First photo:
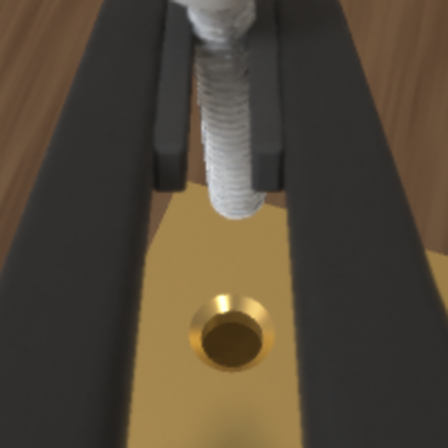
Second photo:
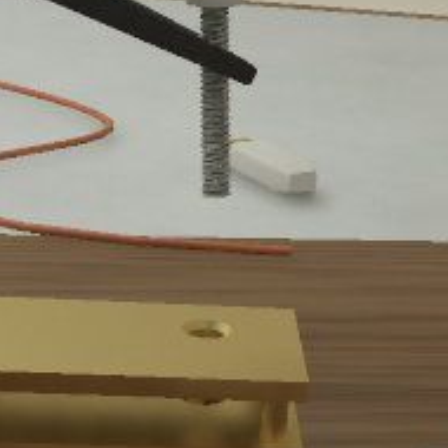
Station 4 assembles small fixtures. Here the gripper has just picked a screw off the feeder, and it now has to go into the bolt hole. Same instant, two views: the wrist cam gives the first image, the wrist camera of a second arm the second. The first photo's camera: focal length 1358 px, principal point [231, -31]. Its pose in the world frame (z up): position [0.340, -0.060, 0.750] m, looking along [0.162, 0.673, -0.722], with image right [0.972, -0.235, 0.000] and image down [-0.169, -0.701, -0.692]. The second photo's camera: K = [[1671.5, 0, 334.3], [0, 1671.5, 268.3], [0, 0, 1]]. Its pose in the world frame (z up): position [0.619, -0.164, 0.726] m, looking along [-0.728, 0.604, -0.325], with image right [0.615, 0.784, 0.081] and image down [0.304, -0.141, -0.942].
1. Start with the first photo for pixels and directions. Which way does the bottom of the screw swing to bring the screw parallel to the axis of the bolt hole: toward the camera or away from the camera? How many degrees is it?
3° toward

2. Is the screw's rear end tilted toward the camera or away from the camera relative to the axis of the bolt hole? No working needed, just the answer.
toward

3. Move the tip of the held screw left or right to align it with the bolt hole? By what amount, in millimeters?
0.6 mm left

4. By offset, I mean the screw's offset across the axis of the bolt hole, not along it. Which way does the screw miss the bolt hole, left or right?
right

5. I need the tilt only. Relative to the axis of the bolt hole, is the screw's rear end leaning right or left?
left

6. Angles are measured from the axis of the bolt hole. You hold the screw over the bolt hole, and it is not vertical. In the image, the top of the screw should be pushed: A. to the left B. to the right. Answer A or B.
B

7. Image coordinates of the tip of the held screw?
[237, 196]

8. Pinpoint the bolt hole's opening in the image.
[232, 332]

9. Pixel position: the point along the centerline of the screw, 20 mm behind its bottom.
[227, 83]

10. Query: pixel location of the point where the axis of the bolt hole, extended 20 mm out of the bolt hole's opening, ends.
[232, 241]

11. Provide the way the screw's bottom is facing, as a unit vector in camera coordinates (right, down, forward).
[0.05, 0.65, 0.75]

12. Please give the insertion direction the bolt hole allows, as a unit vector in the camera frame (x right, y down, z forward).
[0.00, 0.69, 0.72]

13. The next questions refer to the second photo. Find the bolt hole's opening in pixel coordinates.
[206, 329]

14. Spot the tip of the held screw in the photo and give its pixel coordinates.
[215, 195]

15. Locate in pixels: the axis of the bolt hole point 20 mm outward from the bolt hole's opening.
[212, 235]

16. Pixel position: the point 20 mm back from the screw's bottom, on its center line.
[215, 95]

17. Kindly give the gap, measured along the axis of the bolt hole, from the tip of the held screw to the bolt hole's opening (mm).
28.7

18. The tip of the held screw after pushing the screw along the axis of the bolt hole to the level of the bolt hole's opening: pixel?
[207, 330]

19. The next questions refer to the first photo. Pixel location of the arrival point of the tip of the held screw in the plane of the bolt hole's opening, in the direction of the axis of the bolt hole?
[237, 332]
